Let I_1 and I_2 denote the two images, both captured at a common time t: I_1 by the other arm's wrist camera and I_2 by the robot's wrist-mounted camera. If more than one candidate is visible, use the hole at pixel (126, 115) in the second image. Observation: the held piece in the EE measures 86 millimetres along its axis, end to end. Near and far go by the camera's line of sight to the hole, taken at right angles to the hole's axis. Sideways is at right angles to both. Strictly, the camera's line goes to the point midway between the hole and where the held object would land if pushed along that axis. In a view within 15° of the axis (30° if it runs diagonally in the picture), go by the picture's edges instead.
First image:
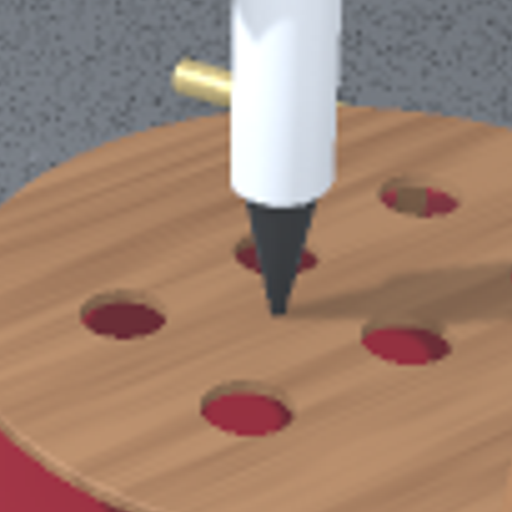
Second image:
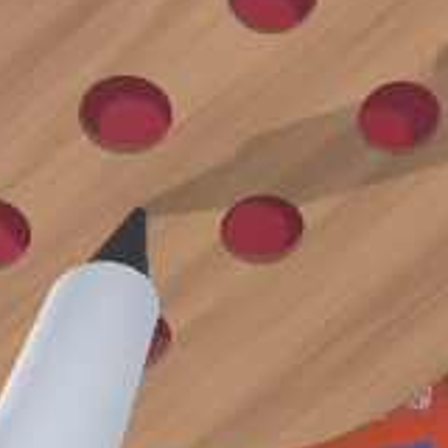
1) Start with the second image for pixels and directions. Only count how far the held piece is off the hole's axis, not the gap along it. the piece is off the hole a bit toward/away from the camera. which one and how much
away, 15.7 mm

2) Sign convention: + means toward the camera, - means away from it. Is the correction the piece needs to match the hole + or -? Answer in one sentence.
The correction is +.

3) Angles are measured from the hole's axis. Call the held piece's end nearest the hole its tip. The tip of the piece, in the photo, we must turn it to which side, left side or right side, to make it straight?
left

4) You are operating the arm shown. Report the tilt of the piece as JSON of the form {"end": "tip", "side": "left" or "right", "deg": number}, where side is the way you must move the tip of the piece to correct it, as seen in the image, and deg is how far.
{"end": "tip", "side": "left", "deg": 2.3}

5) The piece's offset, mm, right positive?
6.4 mm

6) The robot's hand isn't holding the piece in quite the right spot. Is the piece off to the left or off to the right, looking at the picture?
It's off to the right.

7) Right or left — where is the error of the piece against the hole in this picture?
Right
